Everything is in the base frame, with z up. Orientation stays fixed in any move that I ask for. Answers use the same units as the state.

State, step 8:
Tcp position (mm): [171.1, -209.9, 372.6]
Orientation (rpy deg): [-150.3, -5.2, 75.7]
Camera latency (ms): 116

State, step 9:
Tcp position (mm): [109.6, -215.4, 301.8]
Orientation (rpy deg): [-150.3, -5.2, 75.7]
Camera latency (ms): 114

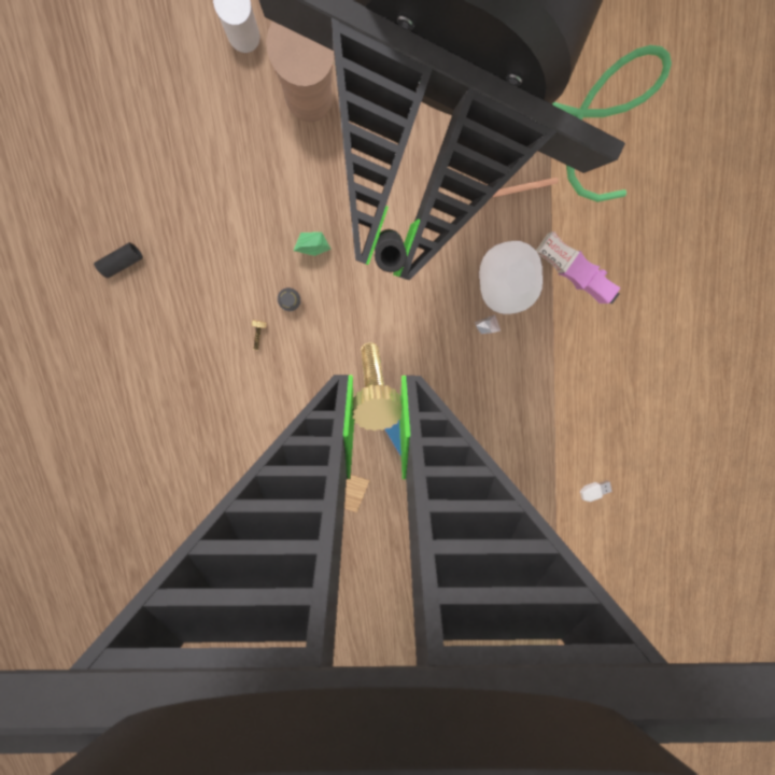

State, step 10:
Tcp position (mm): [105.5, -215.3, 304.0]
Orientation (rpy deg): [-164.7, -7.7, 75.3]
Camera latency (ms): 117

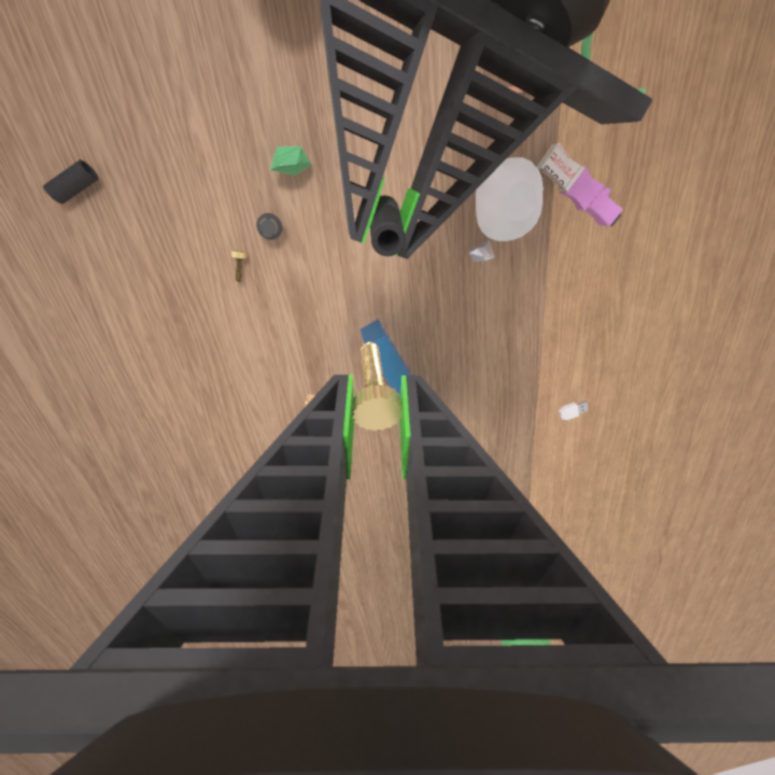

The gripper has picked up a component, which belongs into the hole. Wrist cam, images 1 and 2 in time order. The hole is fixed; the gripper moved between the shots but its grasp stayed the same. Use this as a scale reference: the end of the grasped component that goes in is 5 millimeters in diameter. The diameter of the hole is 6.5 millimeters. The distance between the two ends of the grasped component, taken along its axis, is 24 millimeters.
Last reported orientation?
[-164.7, -7.7, 75.3]
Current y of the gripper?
-215.3
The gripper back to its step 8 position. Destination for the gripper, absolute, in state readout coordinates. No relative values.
[171.1, -209.9, 372.6]
